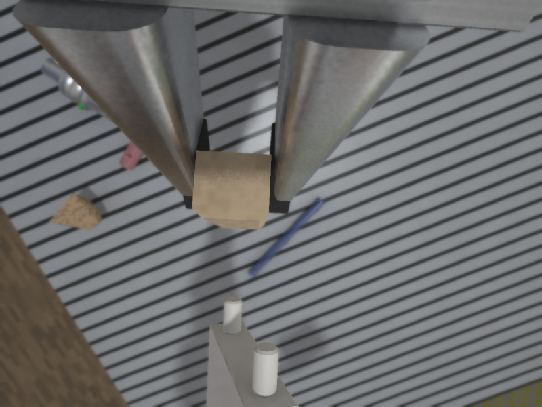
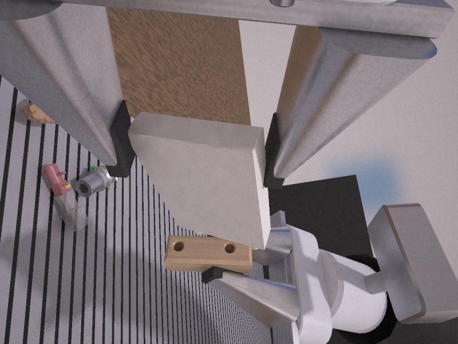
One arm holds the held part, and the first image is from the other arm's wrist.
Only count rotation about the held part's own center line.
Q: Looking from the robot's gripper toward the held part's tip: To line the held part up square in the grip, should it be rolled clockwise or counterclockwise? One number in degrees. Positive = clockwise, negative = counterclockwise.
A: -18
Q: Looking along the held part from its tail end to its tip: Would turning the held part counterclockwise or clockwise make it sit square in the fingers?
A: Counterclockwise
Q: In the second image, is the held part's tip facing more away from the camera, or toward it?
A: Away
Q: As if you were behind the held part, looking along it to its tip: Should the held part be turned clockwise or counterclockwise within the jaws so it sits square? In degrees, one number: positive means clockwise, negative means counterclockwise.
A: -18
